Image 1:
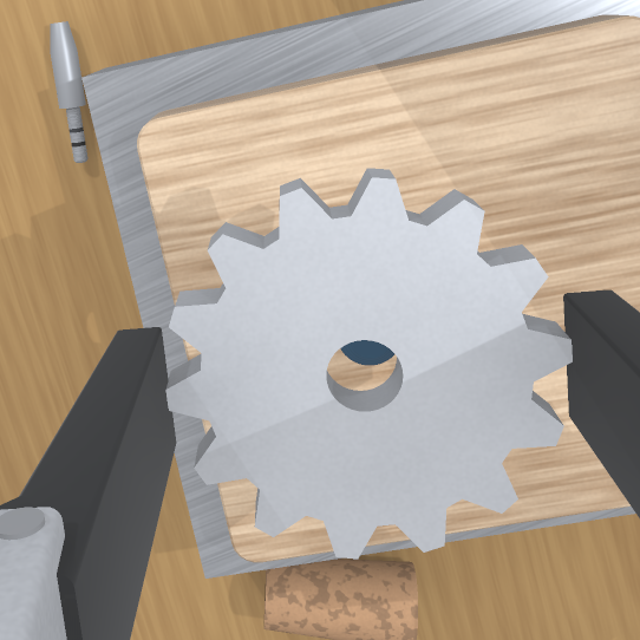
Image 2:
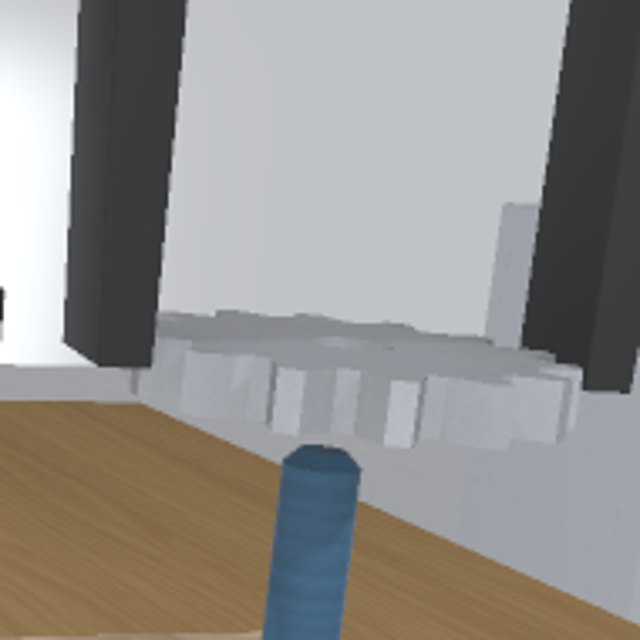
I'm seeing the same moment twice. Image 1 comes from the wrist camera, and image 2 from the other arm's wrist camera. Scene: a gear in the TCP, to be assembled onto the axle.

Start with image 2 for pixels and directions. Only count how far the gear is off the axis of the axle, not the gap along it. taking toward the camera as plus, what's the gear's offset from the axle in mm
-1 mm
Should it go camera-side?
Yes.
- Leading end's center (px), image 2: [344, 401]
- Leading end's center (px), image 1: [360, 356]
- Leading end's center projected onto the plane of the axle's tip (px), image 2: [338, 450]
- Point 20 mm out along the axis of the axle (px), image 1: [384, 390]
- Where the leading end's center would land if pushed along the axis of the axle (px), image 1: [356, 341]
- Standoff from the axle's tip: 6 mm
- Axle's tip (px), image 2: [323, 449]
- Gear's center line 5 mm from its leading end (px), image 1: [363, 369]
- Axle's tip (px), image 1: [370, 339]
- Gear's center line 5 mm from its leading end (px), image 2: [349, 363]
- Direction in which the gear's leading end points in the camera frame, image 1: [0.09, -0.19, 0.98]
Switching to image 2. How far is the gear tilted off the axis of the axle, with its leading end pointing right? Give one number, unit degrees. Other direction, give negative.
0
